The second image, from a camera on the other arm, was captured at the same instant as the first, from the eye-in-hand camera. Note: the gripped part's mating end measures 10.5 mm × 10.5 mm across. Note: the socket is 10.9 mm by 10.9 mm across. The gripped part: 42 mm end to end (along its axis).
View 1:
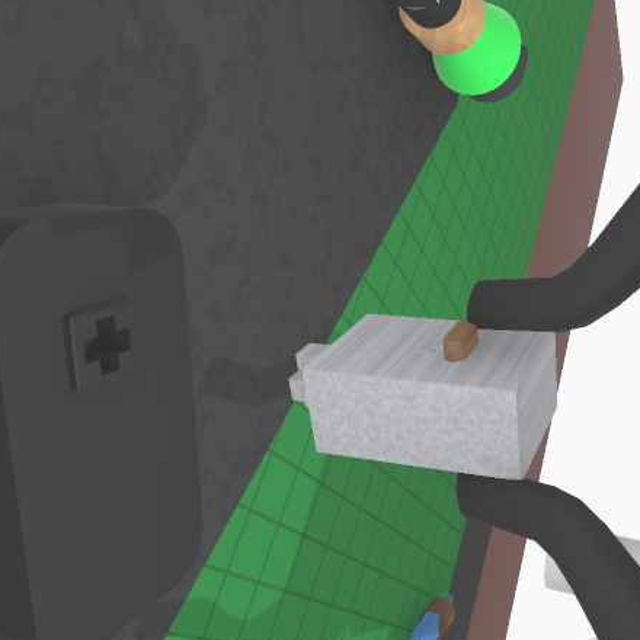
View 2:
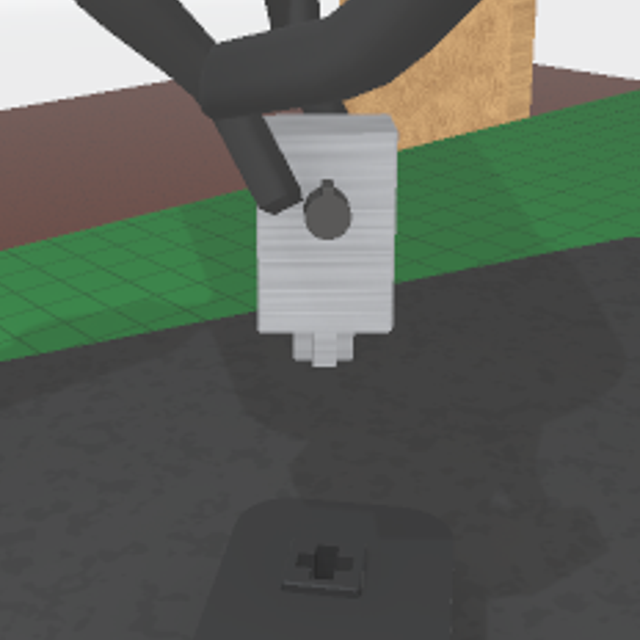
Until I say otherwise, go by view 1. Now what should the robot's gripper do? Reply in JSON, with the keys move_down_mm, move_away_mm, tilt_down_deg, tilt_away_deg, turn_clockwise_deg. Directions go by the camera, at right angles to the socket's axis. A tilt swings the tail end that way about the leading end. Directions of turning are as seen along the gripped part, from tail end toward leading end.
{"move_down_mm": -0.2, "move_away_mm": 0.1, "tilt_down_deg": 2, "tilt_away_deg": 0, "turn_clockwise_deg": 10}
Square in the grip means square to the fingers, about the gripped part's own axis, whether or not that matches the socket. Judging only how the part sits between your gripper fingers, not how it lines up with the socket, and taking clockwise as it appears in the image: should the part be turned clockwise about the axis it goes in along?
Yes
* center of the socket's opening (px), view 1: (108, 345)
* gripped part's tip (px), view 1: (306, 375)
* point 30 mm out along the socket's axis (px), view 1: (239, 364)
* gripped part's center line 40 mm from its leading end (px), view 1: (528, 399)
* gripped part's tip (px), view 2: (323, 355)
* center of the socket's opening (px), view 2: (324, 562)
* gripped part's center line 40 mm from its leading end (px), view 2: (324, 133)
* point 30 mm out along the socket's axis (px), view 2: (324, 423)
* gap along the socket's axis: 43.7 mm
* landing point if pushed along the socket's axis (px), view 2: (323, 562)
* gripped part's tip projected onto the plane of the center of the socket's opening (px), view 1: (107, 346)
